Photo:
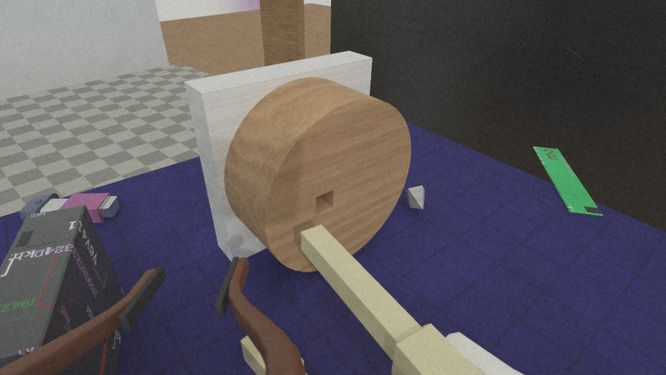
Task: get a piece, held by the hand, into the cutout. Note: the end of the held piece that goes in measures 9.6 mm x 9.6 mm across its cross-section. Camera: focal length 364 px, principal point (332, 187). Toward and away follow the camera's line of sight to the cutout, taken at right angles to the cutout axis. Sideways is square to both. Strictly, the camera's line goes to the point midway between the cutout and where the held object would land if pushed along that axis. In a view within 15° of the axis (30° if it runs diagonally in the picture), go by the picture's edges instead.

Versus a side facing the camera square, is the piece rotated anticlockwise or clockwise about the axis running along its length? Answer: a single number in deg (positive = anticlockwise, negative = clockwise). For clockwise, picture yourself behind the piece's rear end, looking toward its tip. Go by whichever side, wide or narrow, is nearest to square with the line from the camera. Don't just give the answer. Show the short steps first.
Across its tip, its midline runs from (300, 240) to (320, 233)
Square to the camera, that would run from (302, 244) to (319, 229)
So it's rolled about 31° clockwise
Answer: -31
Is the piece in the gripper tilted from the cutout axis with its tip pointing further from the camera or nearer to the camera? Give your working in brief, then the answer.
If it were straight, the piece would be seen about 53° from end-on
It's seen about 47° from end-on
Its rear end leans 53 - 47 = 6° nearer to the camera, so its tip points further from the camera
Answer: Further
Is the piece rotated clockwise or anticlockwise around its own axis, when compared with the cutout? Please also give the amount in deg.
1° clockwise
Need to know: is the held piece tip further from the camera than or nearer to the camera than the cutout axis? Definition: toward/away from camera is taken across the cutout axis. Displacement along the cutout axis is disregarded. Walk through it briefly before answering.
Tip at (310, 236), cutout at (324, 202)
Gap along the axis ≈ 16.0 mm
Pushed straight in, it lands at (289, 218)
Its miss has a component of 17.6 px nearer to the camera
Scale that way ≈ 1.41 px/mm
Offset = 17.6 / 1.41 = 12.5 mm
Answer: Nearer
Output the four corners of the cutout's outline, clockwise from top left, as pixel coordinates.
(316, 197), (333, 190), (333, 207), (316, 215)
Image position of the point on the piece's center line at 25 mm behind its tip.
(343, 273)
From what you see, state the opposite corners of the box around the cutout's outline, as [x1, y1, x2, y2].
[316, 190, 333, 215]
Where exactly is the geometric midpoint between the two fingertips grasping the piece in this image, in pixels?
(423, 366)
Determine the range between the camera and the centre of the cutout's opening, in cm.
17.4 cm
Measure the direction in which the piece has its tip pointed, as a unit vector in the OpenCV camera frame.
[-0.53, -0.44, 0.72]
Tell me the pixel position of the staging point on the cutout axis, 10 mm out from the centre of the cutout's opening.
(338, 212)
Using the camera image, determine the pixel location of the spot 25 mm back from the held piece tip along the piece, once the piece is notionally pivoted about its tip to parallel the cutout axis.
(350, 272)
